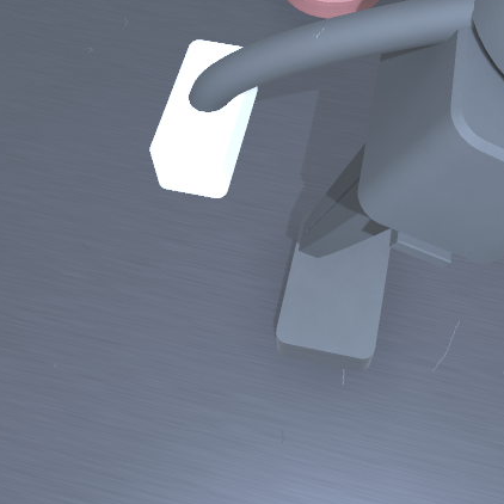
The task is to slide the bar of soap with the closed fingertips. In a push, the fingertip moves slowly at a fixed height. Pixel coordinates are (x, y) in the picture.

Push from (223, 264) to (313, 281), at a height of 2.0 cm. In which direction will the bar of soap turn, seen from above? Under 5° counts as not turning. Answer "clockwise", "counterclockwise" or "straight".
straight

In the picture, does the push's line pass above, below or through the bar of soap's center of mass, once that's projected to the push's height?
Through it

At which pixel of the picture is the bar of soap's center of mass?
(335, 289)

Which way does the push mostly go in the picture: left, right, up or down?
right
